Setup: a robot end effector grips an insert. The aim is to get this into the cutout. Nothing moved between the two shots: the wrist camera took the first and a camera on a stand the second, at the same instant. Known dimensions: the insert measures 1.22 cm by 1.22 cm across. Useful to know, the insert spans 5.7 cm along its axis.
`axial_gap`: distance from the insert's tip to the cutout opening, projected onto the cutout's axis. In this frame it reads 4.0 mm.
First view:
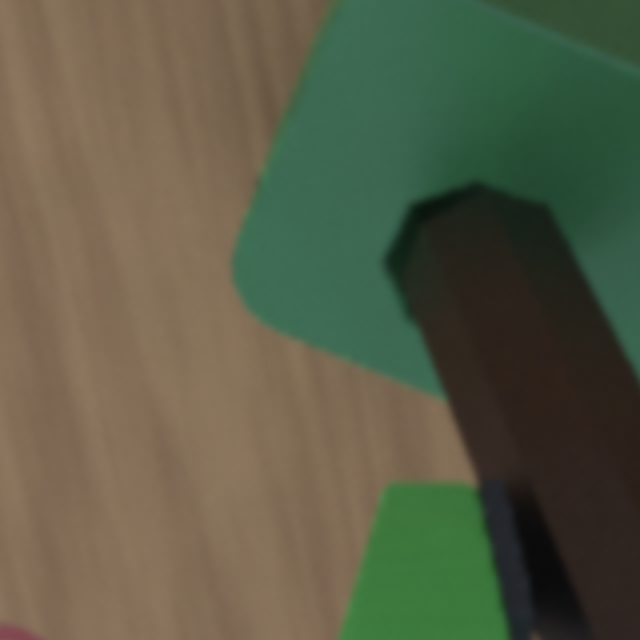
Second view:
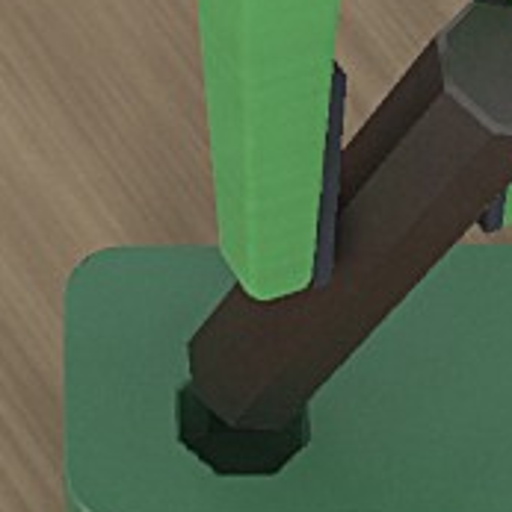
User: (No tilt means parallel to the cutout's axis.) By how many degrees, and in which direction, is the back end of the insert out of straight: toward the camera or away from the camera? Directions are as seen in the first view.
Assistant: 7°, away from the camera
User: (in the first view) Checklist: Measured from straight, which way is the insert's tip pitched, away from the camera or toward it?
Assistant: The tip is pitched 7° toward the camera.
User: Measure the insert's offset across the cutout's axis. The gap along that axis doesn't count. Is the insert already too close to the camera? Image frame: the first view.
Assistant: Yes
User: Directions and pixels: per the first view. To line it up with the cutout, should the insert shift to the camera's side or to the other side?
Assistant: the other side
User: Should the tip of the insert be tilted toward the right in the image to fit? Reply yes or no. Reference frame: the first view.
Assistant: yes
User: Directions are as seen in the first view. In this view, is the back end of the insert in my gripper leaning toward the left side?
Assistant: No
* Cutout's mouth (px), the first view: (474, 266)
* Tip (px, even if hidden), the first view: (485, 263)
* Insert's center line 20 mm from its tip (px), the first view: (558, 423)
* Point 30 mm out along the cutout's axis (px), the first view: (453, 466)
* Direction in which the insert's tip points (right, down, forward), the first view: [-0.16, -0.55, 0.82]
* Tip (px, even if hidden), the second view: (246, 373)
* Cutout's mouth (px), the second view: (244, 414)
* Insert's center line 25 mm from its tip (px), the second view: (350, 254)
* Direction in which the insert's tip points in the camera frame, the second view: [-0.29, 0.44, 0.85]
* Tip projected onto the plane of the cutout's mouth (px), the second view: (244, 392)
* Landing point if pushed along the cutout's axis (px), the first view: (487, 240)
